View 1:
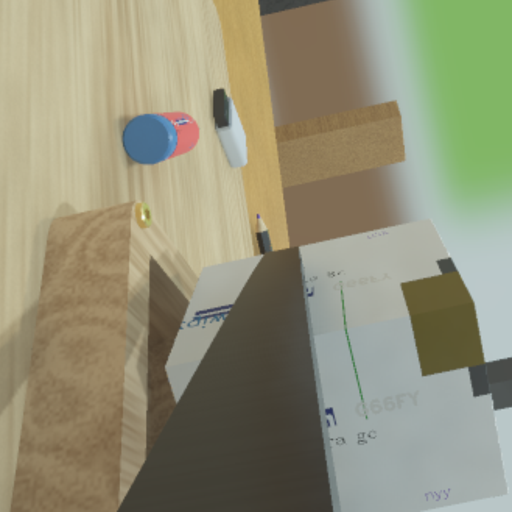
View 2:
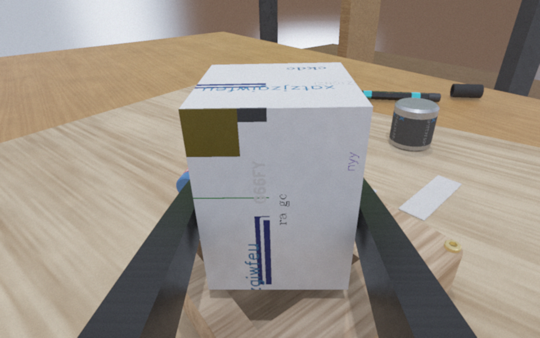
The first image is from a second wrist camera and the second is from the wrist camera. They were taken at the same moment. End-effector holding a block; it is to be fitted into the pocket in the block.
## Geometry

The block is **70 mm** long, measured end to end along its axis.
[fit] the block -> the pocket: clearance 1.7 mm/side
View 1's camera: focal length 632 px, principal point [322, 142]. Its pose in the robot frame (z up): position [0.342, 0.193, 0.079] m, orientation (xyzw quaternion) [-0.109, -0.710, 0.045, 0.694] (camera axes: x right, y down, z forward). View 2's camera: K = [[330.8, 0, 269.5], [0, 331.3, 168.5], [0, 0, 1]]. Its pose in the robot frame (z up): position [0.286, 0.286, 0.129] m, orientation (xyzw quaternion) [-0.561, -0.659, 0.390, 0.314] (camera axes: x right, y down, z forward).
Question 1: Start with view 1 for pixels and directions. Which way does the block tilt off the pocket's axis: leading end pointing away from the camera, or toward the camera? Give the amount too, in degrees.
0°
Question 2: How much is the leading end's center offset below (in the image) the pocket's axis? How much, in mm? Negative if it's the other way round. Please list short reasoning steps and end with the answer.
Leading end at [211, 393], pocket at [185, 388]
Gap along the axis ≈ 6.9 mm
Pushed straight in, it lands at [187, 398]
Its miss has a component of 11.0 px down in the image
Scale that way ≈ 3.89 px/mm
Offset = 11.0 / 3.89 = 2.8 mm
Final answer: +2.8
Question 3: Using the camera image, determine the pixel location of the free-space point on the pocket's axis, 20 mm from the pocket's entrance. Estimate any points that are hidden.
[256, 373]
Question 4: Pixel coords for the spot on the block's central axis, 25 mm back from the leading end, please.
[300, 375]
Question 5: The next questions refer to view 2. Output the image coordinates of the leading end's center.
[277, 241]
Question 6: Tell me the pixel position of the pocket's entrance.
[272, 251]
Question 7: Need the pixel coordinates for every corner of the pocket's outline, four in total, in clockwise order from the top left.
[189, 244], [281, 201], [360, 258], [257, 330]
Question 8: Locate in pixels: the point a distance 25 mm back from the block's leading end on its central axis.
[277, 194]
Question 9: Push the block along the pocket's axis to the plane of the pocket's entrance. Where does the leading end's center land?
[278, 253]
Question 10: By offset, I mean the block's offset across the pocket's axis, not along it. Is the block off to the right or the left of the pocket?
It's off to the right.
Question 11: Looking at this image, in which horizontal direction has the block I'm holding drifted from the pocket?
To the right.
